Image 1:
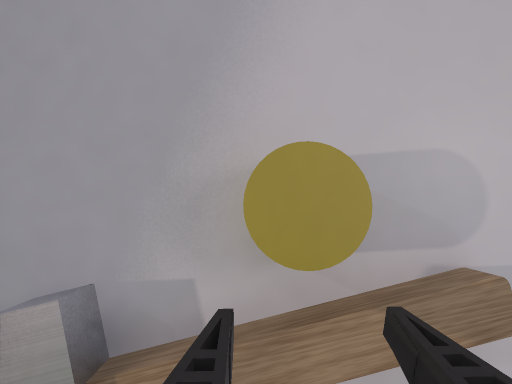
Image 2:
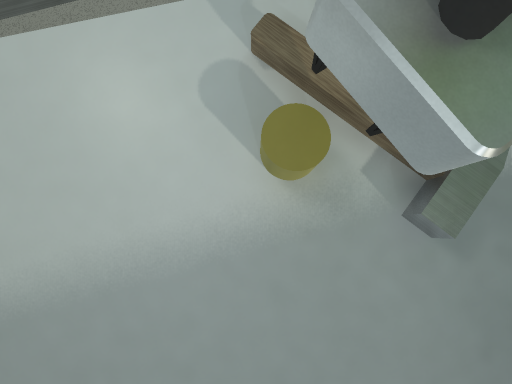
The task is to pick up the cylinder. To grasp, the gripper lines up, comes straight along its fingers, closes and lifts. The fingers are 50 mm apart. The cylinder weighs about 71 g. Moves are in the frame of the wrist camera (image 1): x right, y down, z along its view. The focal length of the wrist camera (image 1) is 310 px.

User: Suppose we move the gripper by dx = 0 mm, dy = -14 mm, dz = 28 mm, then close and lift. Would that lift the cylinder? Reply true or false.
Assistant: false
